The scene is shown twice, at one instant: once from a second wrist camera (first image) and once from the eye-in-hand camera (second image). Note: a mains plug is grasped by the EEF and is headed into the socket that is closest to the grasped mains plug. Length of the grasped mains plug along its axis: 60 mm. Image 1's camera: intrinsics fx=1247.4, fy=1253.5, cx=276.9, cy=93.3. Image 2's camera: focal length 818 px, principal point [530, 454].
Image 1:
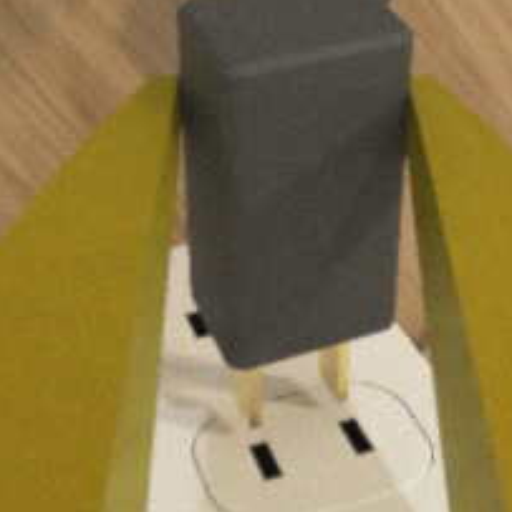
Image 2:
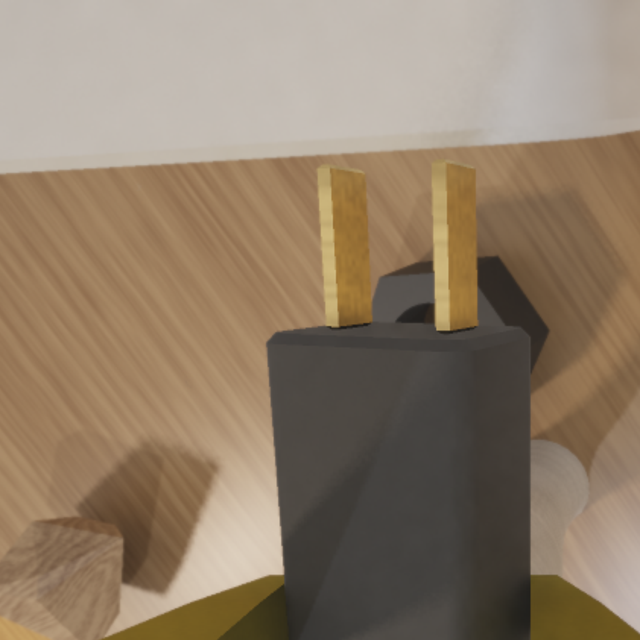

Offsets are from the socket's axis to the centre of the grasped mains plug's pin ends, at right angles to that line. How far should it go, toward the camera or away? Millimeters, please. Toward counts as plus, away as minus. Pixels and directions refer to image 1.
+7.4 mm
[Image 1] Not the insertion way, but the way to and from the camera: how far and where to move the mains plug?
7.4 mm closer to the camera
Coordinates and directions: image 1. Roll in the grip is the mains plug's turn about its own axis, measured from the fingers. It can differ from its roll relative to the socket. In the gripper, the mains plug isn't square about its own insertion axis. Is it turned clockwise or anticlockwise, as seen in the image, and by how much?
anticlockwise, 22°
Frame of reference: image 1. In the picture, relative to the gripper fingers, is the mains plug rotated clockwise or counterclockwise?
It's rotated counterclockwise.
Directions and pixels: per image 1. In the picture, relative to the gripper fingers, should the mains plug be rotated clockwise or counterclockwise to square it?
It should be rotated clockwise.
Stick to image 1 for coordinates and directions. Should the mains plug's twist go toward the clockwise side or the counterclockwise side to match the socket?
clockwise
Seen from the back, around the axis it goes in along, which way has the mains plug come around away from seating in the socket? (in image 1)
Counterclockwise
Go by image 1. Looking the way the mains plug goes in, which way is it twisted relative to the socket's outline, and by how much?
Counterclockwise, 3°
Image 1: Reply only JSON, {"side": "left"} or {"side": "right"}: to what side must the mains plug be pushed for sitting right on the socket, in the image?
{"side": "right"}
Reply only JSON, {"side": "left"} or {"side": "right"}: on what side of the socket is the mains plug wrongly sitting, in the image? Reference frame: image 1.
{"side": "left"}
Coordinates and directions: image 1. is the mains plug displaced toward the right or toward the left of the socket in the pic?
toward the left
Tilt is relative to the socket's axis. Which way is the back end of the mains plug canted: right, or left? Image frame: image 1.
It's canted right.
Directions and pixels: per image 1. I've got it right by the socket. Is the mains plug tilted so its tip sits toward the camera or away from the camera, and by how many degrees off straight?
Tip away from the camera, 9°
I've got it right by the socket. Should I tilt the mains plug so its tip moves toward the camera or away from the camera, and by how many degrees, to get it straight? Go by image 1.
Tip toward the camera, 9°
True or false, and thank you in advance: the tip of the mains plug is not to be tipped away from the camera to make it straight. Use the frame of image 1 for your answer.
True
